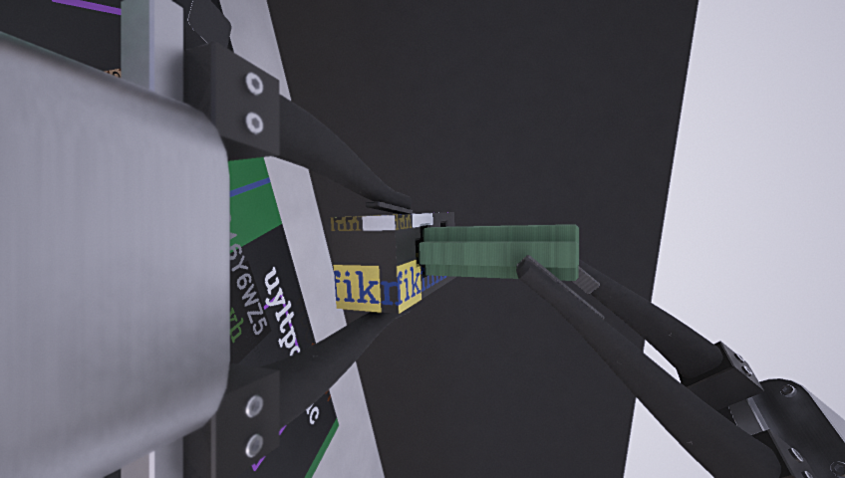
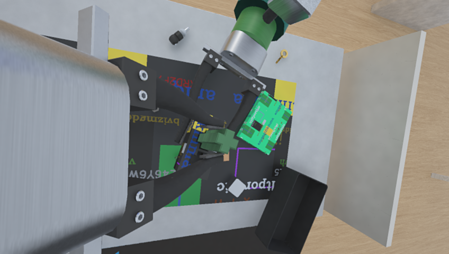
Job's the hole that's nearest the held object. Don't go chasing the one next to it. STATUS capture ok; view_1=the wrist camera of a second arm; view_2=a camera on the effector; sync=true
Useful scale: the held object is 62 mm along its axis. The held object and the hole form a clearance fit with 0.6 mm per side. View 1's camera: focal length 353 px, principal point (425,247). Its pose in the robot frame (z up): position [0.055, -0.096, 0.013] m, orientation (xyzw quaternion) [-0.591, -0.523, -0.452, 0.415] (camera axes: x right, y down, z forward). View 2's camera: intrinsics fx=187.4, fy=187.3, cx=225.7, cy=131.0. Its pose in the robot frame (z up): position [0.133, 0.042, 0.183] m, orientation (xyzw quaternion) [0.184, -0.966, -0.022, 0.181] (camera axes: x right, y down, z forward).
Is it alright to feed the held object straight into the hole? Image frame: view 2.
Yes. It's lined up and straight, so push it straight in.

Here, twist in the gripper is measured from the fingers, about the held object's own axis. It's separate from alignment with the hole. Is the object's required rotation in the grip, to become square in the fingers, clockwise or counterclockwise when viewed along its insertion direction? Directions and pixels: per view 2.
Counterclockwise

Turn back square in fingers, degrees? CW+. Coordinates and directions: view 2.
-19.0°
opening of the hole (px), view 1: (426,249)
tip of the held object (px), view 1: (426,250)
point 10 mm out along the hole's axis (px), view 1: (447,250)
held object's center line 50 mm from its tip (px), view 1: (545,251)
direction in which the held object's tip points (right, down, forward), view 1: [-0.92, -0.01, 0.38]
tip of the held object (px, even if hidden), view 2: (206,140)
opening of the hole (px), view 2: (206,140)
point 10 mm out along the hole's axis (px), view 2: (209,140)
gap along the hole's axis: 0.2 mm
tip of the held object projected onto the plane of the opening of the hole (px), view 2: (206,140)
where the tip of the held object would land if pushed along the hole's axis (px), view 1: (426,250)
